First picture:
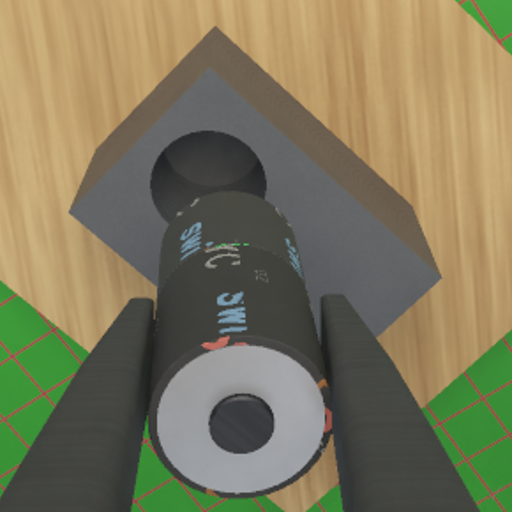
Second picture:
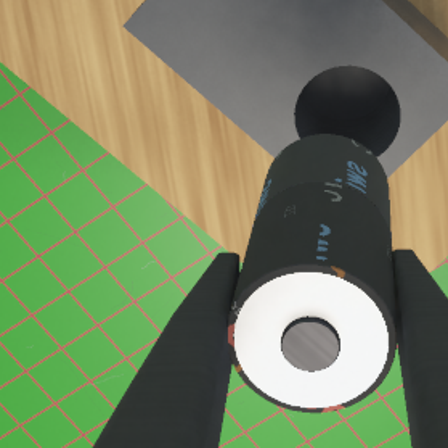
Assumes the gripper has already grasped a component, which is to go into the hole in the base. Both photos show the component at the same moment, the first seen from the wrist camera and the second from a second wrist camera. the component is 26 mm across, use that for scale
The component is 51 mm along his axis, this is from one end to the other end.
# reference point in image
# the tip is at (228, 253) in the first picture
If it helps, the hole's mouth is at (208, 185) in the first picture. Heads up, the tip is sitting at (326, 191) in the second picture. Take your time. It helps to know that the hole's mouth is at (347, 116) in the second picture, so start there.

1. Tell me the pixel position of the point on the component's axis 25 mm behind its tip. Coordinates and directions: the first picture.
(234, 324)
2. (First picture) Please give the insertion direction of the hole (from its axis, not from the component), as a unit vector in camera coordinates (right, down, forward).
[0.00, -0.24, 0.97]
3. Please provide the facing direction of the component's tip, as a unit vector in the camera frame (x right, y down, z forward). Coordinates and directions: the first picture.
[-0.05, -0.24, 0.97]
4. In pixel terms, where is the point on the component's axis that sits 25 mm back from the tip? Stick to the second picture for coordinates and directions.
(319, 254)
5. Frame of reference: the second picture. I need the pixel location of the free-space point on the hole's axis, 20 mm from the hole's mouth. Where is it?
(350, 149)
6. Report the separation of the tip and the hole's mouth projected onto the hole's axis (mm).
38
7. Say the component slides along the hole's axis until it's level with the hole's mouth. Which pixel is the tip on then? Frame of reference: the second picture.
(325, 123)
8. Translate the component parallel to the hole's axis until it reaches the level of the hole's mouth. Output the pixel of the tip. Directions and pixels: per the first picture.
(231, 177)
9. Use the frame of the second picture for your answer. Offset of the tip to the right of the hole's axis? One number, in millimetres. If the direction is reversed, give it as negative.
-5
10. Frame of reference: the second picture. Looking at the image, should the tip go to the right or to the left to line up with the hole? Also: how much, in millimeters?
5 mm right
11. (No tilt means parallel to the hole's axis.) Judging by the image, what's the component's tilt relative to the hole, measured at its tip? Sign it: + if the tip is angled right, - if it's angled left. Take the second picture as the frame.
3°
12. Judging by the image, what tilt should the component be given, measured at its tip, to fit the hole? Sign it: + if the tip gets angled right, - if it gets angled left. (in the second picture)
-3°
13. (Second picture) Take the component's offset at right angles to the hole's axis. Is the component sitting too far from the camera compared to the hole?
Yes
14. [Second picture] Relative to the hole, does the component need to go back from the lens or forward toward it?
Forward toward the lens, 2 mm.
